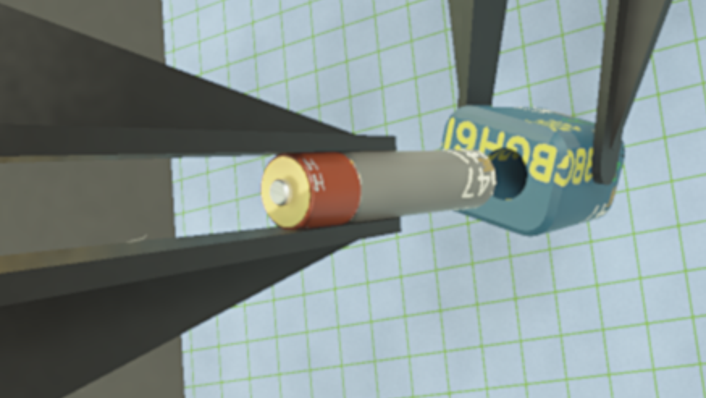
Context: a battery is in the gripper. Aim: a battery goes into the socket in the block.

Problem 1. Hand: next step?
Swing the battery's back end 5° nearer to the camera, pivoting on its leading end. Move the battery 8 mm further from the camera. Then slide it straight in.
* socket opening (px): (504, 173)
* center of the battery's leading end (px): (472, 178)
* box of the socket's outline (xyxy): [481, 147, 527, 200]
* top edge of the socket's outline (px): (501, 147)
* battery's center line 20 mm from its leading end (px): (399, 183)
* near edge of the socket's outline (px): (527, 170)
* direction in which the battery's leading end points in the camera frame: [0.57, -0.12, 0.81]
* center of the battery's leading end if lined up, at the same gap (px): (436, 182)
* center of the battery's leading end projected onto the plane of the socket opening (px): (537, 170)
